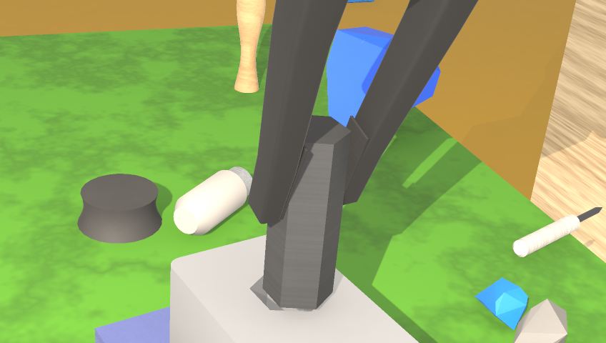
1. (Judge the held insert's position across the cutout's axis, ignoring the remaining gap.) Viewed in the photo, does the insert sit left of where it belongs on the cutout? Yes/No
No
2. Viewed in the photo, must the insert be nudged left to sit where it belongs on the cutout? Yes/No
Yes
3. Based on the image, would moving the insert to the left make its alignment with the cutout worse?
No
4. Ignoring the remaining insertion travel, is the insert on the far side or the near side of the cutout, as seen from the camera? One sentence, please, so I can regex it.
It is on the near side.
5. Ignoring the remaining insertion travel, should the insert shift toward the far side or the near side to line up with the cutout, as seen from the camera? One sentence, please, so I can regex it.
It should shift toward the far side.
